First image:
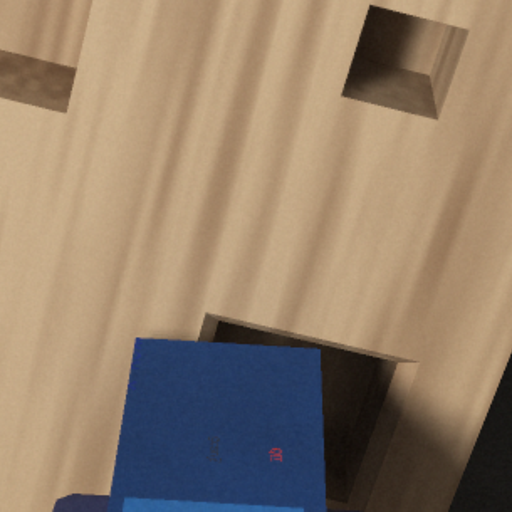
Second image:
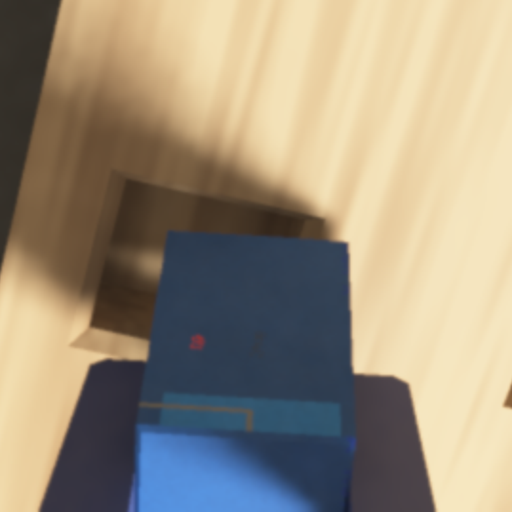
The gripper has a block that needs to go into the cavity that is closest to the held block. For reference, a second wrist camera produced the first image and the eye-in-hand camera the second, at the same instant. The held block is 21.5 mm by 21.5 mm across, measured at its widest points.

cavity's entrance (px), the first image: [284, 424]
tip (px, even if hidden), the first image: [223, 417]
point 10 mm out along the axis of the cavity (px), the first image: [284, 478]
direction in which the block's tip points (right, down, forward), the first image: [0.02, -0.40, 0.92]
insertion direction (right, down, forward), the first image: [0.02, -0.42, 0.91]
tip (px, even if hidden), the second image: [253, 308]
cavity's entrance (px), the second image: [193, 283]
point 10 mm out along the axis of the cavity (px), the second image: [187, 333]
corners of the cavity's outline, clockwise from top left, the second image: [124, 186], [305, 228], [259, 375], [86, 336]
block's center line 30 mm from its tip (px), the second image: [242, 485]
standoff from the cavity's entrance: 2 mm
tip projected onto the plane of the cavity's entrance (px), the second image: [254, 299]
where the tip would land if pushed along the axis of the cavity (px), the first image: [223, 408]

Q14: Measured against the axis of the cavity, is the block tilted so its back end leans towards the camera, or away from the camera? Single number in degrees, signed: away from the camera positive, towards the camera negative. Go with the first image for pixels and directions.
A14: -1

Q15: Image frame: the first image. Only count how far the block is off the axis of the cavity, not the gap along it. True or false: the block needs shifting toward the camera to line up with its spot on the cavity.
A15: False

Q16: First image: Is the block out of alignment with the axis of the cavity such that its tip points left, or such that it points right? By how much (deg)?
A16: 0°

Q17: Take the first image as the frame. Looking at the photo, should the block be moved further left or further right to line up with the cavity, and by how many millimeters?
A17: Further right, 7 mm

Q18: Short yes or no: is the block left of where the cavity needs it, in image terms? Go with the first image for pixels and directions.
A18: Yes

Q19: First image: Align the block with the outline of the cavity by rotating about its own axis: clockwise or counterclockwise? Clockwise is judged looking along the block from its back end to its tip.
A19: clockwise

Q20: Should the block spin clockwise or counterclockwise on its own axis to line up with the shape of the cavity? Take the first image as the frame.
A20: clockwise

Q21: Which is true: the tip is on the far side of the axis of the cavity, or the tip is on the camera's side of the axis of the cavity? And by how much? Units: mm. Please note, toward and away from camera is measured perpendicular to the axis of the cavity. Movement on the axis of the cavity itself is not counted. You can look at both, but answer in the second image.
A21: far side, 2 mm
